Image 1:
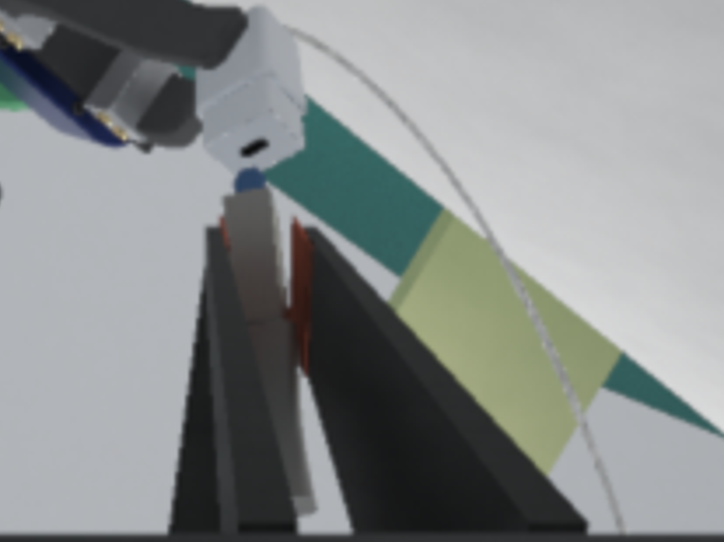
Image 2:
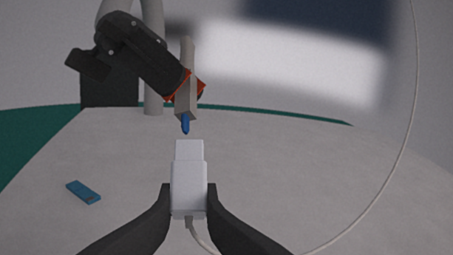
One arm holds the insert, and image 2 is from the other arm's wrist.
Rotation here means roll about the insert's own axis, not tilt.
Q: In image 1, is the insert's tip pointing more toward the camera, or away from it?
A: Away
